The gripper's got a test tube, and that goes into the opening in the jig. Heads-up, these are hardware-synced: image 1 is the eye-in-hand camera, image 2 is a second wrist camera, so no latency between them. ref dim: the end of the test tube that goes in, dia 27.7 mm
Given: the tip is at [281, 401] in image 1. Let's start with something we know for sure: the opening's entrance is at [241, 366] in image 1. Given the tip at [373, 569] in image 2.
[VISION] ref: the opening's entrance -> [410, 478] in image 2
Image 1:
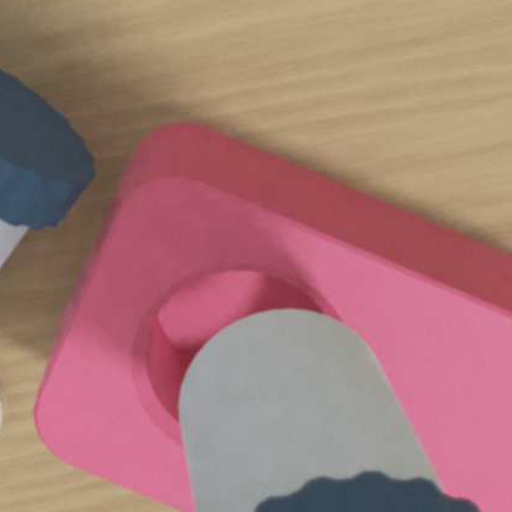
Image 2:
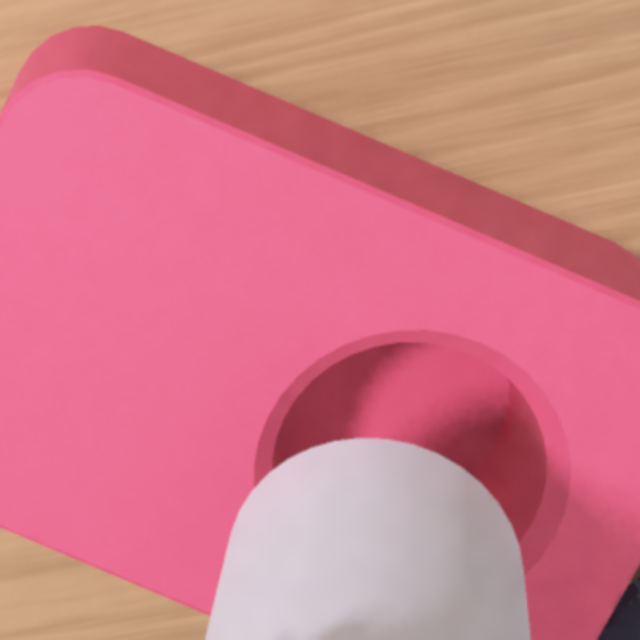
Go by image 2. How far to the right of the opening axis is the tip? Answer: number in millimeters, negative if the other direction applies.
-5.9
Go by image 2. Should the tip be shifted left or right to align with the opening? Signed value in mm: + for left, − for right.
-5.9
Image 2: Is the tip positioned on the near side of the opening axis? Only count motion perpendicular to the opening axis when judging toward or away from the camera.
No
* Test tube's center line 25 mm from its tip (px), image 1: [316, 504]
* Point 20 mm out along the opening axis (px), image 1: [241, 435]
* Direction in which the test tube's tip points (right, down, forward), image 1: [-0.04, -0.29, 0.96]
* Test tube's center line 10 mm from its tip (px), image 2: [369, 618]
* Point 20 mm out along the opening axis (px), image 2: [437, 563]
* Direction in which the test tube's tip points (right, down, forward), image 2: [0.22, -0.26, 0.94]
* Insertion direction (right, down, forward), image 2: [0.09, -0.26, 0.96]
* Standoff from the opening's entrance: 15.7 mm
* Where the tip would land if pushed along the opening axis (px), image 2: [357, 502]
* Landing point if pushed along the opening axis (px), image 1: [278, 349]
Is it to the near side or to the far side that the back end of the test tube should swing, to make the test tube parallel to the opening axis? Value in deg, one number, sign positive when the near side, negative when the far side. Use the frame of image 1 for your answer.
-0.2
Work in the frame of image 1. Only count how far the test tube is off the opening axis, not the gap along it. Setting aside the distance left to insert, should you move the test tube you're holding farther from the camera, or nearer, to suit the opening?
Farther
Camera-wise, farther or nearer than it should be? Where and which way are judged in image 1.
Nearer
